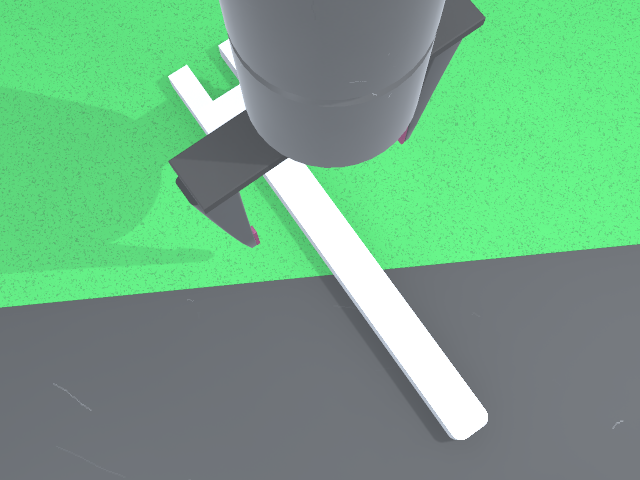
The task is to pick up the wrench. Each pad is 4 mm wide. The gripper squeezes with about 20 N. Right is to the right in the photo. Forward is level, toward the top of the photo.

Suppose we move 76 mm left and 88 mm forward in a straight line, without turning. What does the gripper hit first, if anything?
Nothing
